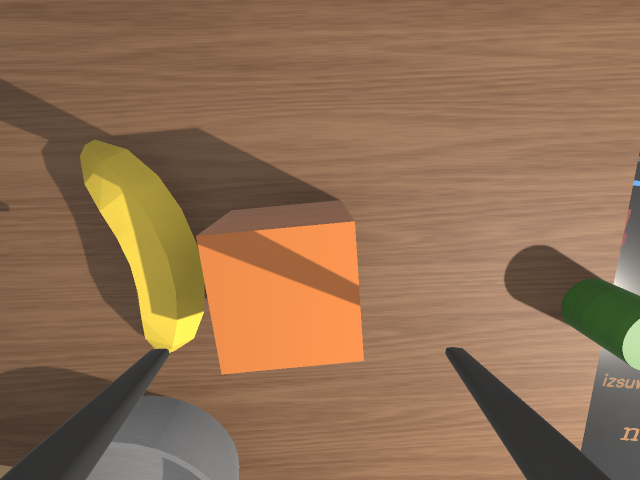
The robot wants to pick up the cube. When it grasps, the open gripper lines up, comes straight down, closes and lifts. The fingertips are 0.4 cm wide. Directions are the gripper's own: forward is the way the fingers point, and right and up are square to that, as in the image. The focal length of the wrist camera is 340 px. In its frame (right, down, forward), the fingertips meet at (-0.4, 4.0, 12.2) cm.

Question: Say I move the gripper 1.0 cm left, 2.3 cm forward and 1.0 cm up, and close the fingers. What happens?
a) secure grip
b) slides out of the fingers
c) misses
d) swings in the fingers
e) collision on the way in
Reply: a

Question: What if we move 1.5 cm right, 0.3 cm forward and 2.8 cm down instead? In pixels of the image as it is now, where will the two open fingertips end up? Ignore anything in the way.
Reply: (219, 412) and (472, 410)

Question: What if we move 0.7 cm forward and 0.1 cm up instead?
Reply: (176, 338) and (438, 337)
